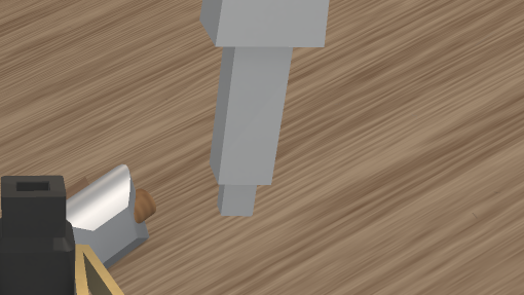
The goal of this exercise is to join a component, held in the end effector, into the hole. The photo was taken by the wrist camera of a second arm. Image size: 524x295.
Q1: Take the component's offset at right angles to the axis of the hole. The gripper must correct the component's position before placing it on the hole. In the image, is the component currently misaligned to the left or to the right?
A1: To the right
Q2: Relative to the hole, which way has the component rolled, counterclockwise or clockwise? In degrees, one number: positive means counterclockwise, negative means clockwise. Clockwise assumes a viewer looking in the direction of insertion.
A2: -2
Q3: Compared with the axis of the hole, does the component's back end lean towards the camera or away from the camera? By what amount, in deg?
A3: 4 degrees towards
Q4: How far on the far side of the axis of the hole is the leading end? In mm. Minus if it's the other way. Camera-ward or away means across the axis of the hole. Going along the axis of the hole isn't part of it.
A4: -9.9
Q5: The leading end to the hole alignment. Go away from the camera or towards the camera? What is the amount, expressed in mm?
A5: 9.9 mm away
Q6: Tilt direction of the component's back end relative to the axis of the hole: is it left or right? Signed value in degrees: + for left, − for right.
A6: -1
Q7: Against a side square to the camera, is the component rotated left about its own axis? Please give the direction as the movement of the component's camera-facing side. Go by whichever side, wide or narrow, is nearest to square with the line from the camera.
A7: no
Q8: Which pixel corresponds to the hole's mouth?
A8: [32, 186]
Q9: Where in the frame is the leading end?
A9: [234, 211]
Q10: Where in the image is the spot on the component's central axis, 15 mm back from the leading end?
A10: [248, 105]
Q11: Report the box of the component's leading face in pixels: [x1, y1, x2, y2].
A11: [216, 206, 252, 216]
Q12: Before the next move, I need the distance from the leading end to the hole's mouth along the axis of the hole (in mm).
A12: 2.1
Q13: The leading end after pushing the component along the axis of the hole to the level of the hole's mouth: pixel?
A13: [232, 225]
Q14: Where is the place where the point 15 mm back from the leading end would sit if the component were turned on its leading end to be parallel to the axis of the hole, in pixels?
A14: [246, 102]
